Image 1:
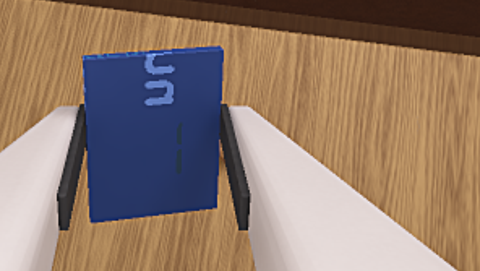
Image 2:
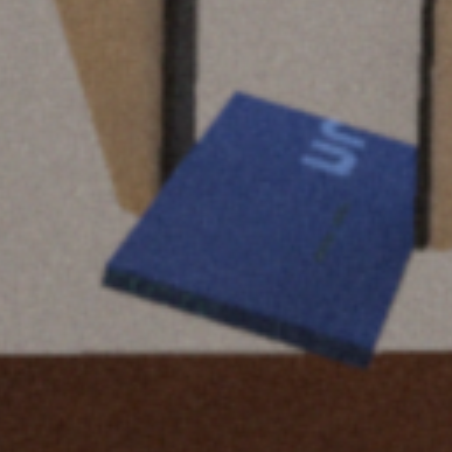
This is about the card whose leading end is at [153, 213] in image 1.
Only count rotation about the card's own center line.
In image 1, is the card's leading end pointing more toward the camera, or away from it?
away
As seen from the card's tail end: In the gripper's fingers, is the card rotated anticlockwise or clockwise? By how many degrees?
anticlockwise, 12°
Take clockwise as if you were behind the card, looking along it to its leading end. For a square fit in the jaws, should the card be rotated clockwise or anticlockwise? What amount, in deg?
clockwise, 12°
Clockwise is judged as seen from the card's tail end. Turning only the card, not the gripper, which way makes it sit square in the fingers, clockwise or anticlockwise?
clockwise
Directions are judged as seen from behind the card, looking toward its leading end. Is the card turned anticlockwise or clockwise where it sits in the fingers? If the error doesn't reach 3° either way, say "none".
anticlockwise
